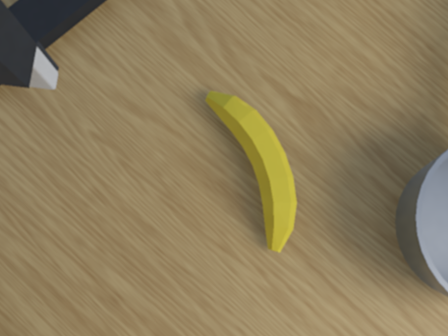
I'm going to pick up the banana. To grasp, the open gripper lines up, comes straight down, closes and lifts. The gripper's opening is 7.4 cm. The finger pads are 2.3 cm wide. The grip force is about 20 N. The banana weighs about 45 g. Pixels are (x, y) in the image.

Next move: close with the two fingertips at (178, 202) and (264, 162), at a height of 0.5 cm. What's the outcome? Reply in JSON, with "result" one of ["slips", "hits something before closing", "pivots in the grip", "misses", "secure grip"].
{"result": "hits something before closing"}
